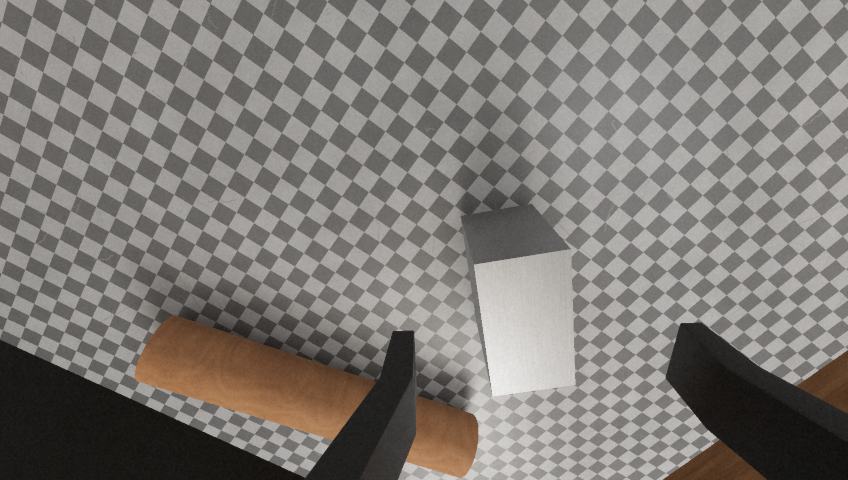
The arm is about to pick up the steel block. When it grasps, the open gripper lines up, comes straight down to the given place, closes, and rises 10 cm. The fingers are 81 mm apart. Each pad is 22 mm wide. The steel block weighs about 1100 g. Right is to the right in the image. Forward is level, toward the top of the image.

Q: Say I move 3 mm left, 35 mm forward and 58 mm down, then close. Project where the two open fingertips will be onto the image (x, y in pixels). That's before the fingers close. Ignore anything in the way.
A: (409, 198) and (603, 192)

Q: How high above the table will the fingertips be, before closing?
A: 32 mm

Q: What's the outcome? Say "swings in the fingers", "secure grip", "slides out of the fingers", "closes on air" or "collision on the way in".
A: closes on air

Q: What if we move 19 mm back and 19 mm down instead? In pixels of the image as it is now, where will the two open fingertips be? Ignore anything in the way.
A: (416, 365) and (630, 360)

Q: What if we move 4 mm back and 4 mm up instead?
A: (415, 376) and (676, 369)
